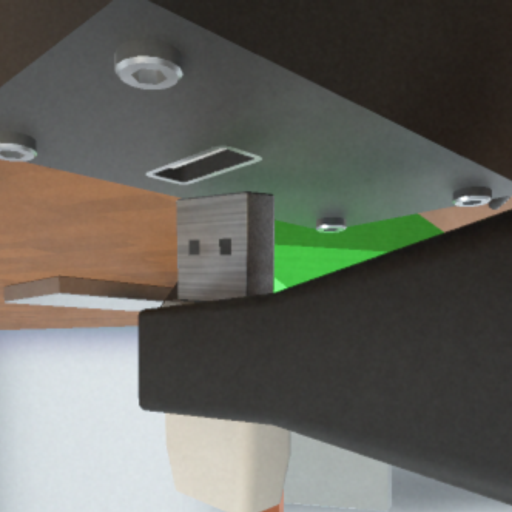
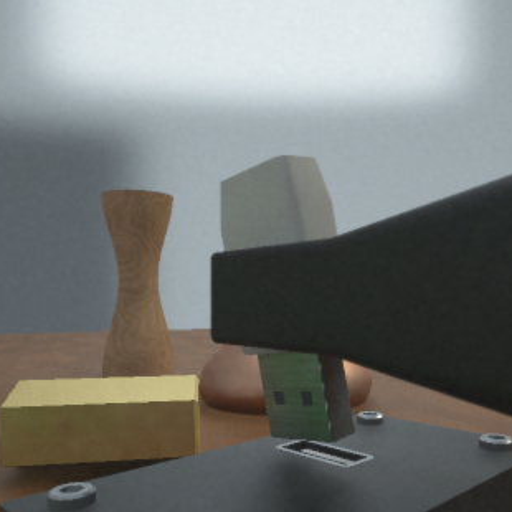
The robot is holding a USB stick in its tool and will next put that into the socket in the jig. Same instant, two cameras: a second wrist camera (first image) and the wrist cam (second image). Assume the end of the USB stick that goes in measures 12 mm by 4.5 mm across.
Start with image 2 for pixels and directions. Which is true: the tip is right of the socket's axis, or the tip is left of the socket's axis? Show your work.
Tip at (311, 435), socket at (323, 452)
Gap along the axis ≈ 2.9 mm
Pushed straight in, it lands at (312, 457)
Its miss has a component of 11.1 px left
Scale that way ≈ 7.32 px/mm
Offset = 11.1 / 7.32 = 1.5 mm
=> left

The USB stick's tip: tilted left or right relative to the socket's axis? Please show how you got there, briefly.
Tip at (311, 435)
30 mm back along its center line: (274, 214)
If it were straight, that would be at (310, 211)
The difference has a component of 36.4 px left
At about 7.49 px/mm, that's 36.4 / 7.49 = 4.9 mm
Its rear end leans asin(4.9 / 30) = 9° that way, so its tip points right
=> right

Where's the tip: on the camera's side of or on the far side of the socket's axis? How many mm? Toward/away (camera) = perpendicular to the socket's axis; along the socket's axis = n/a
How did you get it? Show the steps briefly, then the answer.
Image 2: tip at (311, 435), socket at (323, 452)
Image 1: tip at (223, 196), socket at (201, 166)
Let g be the gap along the axis, d the offset away from image 2's camera, and s the offset to the right in image 2
s ≈ -1.5 mm
In image 2 it looks 2.1 mm out along the axis: 0.96 g + 0.27 d = 2.1
In image 1 it looks 2.5 mm across the axis (right is positive): -1.0 d - 0.05 s = 2.5
Solving: g = 2.9 mm, d = -2.4 mm
=> camera's side, 2.4 mm
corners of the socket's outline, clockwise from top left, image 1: (150, 174), (223, 147), (256, 158), (183, 182)
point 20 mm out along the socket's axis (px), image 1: (202, 346)
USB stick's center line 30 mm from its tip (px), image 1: (226, 449)
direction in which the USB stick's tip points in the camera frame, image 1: [0.00, -0.98, -0.18]
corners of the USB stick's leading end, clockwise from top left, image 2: (270, 437), (293, 428), (356, 433), (333, 443)
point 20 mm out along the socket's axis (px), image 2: (322, 308)
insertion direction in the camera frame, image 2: [0.01, 1.00, 0.02]
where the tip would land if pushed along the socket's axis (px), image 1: (223, 170)

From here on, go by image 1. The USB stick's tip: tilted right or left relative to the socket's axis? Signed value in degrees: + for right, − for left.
0
